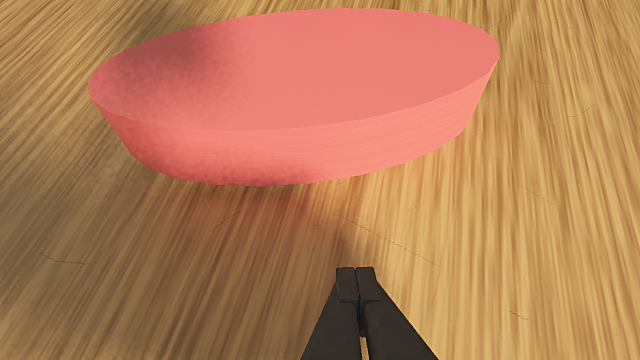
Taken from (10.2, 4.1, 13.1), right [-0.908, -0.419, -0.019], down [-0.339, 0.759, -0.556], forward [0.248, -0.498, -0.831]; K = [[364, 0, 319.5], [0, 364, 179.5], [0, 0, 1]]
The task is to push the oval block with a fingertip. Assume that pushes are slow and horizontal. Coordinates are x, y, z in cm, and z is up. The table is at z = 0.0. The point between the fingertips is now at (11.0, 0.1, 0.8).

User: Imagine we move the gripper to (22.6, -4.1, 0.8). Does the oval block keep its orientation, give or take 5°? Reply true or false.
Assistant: false

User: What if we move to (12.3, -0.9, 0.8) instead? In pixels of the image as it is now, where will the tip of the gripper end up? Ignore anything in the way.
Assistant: (333, 245)
